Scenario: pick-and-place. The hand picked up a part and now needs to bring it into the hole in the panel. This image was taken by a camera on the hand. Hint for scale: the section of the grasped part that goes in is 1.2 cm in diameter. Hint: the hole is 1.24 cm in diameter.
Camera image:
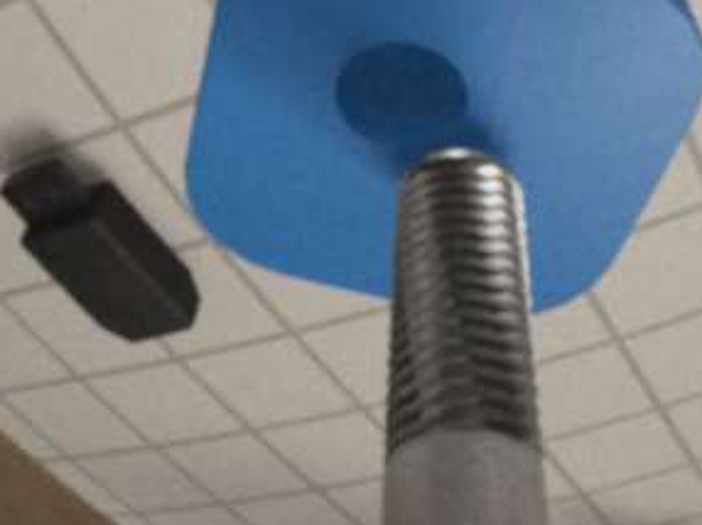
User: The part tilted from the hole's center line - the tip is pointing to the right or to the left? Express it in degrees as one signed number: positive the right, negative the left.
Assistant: -0.6
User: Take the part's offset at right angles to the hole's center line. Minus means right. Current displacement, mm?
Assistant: -6 mm
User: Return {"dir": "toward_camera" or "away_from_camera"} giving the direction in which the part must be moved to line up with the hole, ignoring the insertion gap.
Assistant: {"dir": "toward_camera"}
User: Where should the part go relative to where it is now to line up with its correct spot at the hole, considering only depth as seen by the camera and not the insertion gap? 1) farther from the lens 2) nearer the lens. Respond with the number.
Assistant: 2
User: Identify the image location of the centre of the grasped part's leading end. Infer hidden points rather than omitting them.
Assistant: (459, 191)
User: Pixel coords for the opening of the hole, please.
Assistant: (400, 97)
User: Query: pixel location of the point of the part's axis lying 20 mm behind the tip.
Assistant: (461, 353)
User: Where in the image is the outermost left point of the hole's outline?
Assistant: (334, 93)
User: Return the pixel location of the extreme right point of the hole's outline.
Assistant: (467, 100)
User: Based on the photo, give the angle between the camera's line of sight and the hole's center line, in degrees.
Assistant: 37.1°
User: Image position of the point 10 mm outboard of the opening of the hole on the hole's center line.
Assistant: (394, 167)
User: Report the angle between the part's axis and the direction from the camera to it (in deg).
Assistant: 42.5°
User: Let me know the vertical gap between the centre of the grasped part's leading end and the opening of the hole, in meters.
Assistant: 0.003 m
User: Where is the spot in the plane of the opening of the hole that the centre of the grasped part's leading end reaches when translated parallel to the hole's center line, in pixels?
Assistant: (459, 174)
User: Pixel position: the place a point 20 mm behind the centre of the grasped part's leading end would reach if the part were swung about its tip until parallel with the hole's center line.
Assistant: (458, 353)
